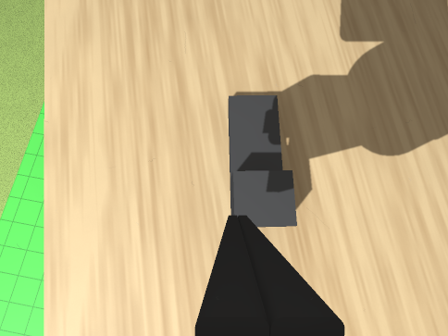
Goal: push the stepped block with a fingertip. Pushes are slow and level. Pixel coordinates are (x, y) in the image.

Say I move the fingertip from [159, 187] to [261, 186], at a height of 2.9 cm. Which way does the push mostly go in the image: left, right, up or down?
right

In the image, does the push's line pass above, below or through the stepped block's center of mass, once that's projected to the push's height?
Below it

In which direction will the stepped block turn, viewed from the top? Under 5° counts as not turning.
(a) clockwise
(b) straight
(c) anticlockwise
c
